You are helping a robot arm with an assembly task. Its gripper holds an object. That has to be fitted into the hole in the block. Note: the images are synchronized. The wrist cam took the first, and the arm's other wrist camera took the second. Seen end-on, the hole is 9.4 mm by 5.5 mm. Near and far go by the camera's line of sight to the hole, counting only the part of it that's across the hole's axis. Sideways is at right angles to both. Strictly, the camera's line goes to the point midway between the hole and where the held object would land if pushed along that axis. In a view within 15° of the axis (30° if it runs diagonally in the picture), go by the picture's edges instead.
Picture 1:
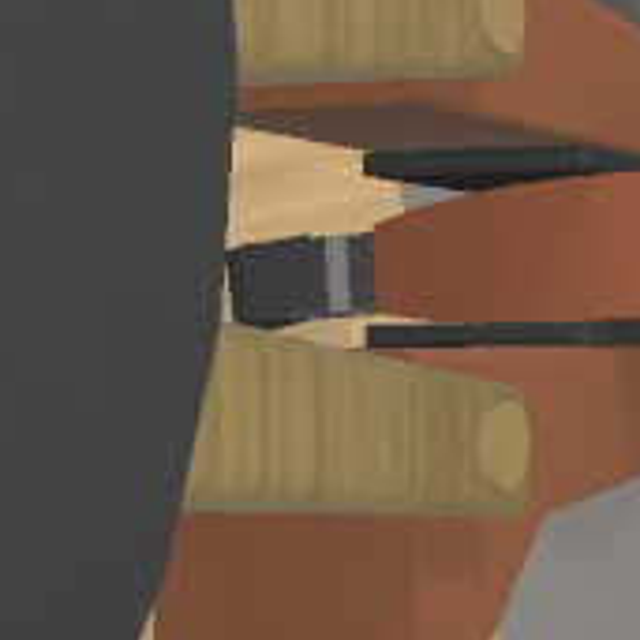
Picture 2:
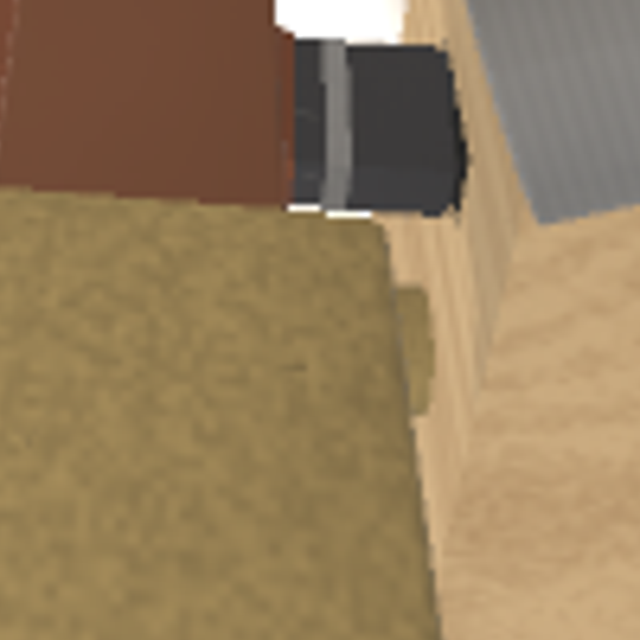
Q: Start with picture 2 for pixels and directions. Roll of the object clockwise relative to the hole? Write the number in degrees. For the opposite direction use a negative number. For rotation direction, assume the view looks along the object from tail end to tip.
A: 10

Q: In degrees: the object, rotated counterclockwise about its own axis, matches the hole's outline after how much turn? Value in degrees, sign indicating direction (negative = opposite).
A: 10

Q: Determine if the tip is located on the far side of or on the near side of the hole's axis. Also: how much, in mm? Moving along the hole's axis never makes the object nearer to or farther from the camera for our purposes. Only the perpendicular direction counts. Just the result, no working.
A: 0 mm

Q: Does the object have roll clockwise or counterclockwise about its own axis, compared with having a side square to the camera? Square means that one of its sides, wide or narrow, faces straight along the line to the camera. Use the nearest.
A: Counterclockwise
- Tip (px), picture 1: (279, 283)
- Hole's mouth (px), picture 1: (274, 285)
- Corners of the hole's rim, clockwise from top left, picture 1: (226, 253), (308, 237), (318, 314), (238, 335)
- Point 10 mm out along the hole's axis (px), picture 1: (405, 279)
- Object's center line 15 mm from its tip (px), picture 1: (479, 266)
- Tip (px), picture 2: (445, 130)
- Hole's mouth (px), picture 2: (450, 131)
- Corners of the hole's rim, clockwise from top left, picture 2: (446, 44), (468, 160), (455, 224), (434, 105)
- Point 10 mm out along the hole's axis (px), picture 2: (295, 120)
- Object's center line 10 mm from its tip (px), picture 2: (290, 119)
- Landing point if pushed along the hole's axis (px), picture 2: (449, 130)
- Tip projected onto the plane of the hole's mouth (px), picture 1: (275, 283)
